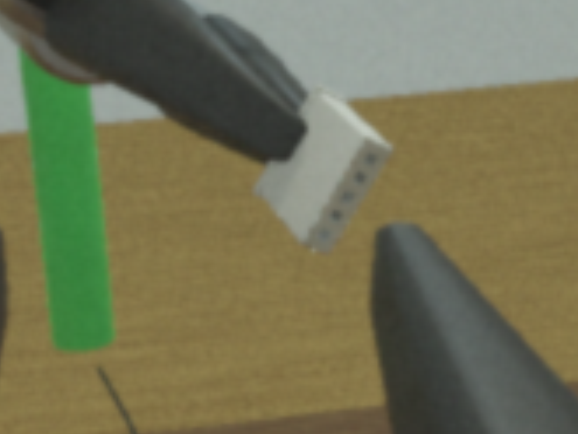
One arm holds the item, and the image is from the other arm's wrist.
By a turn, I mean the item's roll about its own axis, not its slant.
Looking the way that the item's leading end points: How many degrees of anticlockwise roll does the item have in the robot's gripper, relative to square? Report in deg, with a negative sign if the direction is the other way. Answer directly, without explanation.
-5
